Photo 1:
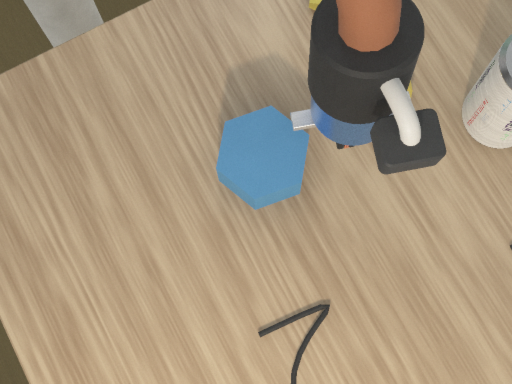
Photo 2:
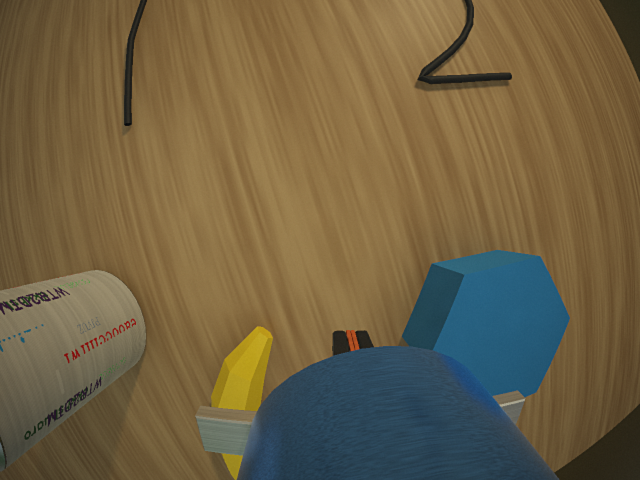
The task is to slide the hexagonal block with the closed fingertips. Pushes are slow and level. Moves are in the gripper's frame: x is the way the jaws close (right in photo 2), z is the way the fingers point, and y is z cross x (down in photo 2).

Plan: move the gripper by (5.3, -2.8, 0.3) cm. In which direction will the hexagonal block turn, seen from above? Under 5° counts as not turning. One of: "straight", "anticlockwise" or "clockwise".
clockwise

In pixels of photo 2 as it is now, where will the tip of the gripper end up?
(459, 279)

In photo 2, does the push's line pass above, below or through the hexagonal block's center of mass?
Above it

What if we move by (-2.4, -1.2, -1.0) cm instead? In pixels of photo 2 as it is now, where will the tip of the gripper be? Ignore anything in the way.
(296, 326)

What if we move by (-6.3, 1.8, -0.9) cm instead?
(215, 379)

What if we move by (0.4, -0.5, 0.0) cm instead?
(357, 330)

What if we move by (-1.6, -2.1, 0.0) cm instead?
(315, 299)

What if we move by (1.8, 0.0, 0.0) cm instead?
(387, 340)

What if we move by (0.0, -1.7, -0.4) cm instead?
(352, 309)
